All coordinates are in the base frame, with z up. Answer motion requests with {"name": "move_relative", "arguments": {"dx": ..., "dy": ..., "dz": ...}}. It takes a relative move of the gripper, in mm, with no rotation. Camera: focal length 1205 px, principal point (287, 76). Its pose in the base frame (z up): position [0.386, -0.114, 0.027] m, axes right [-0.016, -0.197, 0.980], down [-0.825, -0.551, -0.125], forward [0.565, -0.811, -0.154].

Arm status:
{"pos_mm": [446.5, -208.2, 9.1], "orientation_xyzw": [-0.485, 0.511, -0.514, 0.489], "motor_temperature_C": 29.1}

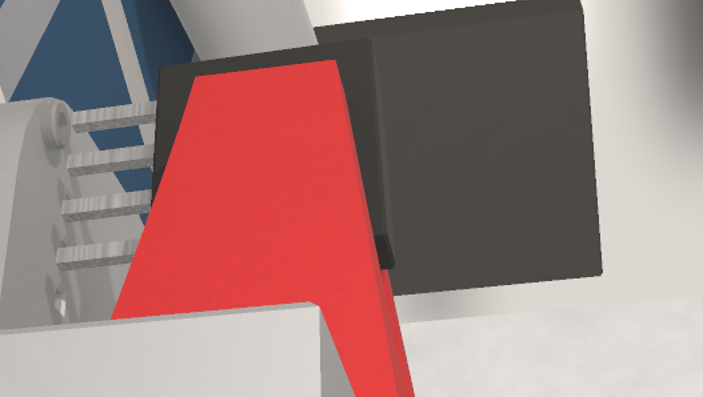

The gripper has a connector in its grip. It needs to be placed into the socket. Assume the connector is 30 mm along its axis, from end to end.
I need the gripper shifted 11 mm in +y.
{"name": "move_relative", "arguments": {"dx": 0.0, "dy": 11.0, "dz": 0.0}}

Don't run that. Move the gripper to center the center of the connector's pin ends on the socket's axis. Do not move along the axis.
{"name": "move_relative", "arguments": {"dx": -6.7, "dy": -4.5, "dz": 0.0}}
